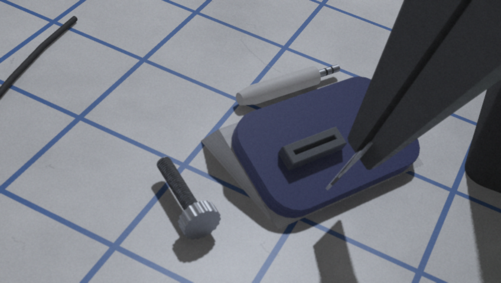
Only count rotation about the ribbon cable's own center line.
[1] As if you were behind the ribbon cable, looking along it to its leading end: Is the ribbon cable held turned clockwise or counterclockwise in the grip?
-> counterclockwise
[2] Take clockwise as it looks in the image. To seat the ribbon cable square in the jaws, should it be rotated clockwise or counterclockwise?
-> clockwise
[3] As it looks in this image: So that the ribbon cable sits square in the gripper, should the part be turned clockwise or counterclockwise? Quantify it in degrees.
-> clockwise, 22°
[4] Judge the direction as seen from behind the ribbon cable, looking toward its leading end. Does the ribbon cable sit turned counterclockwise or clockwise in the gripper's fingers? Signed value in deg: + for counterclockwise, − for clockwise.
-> 22
